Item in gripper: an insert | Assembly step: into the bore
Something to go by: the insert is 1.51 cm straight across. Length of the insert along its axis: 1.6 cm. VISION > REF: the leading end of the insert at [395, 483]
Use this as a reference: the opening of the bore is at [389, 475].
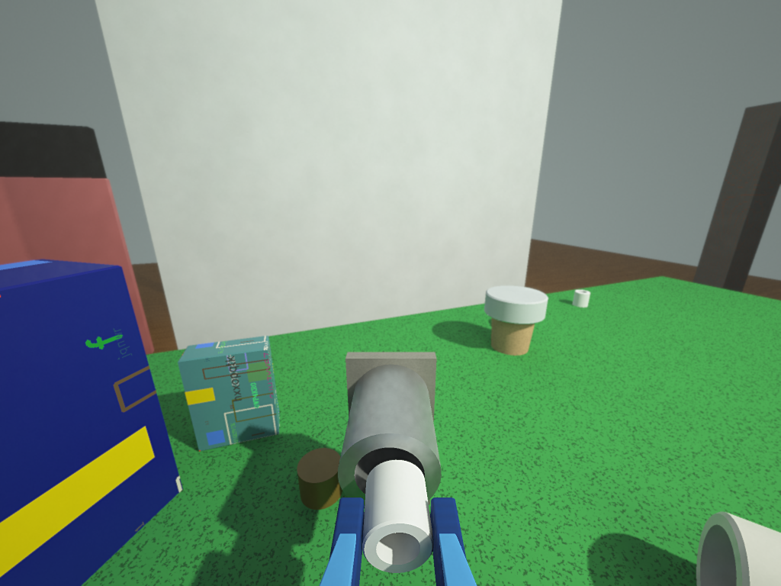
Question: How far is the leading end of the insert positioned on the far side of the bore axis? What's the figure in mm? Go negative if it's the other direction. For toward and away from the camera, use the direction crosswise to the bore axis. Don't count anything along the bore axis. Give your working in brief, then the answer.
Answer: Leading end at [395, 483], bore at [389, 475]
Gap along the axis ≈ 1.7 mm
Pushed straight in, it lands at [395, 478]
Its miss has a component of 2.4 px further from the camera
Scale that way ≈ 2.96 px/mm
Offset = 2.4 / 2.96 = 0.8 mm
Final answer: 0.8
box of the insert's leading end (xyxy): [366, 460, 424, 506]
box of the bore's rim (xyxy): [354, 447, 424, 501]
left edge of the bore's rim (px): [354, 475]
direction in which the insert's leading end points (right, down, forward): [-0.04, -0.29, 0.96]
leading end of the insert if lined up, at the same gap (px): [389, 481]
